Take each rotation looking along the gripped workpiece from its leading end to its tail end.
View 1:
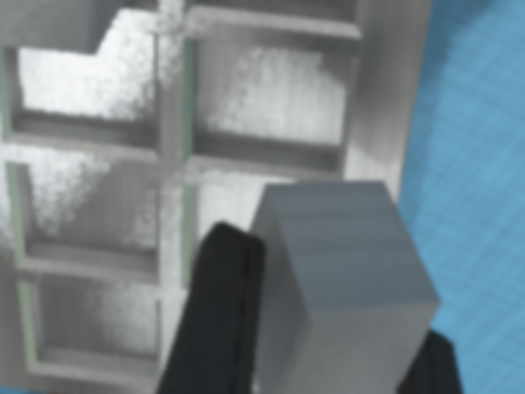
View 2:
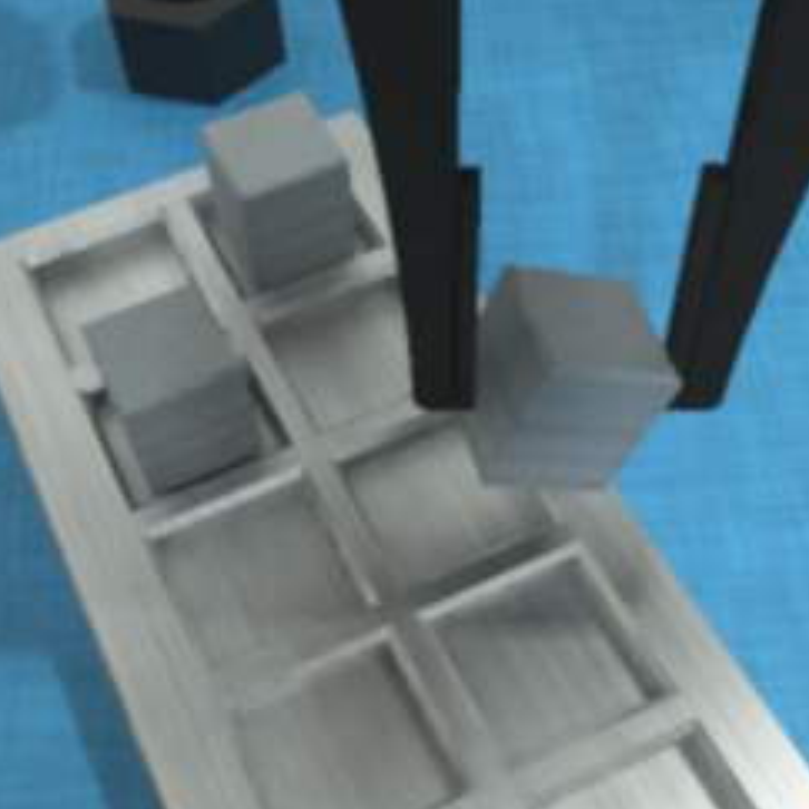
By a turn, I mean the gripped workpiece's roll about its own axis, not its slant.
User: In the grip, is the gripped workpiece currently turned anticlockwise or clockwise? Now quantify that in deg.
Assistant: clockwise, 17°

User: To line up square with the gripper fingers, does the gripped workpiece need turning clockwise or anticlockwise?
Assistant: anticlockwise

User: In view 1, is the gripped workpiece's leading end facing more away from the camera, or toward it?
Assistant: away
